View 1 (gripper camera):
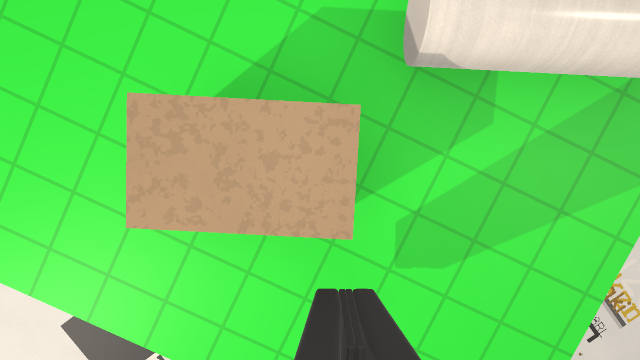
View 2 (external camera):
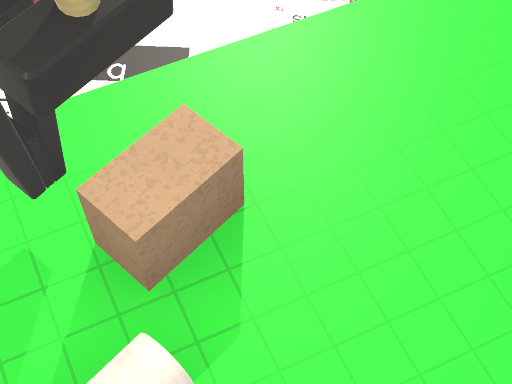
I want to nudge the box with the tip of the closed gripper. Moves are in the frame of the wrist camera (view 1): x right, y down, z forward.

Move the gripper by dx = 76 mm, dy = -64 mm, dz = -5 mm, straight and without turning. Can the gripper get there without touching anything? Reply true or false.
true

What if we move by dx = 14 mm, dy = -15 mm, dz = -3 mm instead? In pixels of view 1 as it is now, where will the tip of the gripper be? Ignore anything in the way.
(380, 280)

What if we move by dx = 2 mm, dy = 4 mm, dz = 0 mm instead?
(349, 327)

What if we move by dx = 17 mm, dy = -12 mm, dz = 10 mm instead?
(384, 277)

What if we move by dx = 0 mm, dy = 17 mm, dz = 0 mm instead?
(345, 359)

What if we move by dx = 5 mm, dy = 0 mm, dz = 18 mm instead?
(352, 299)

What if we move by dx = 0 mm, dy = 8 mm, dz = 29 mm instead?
(341, 307)
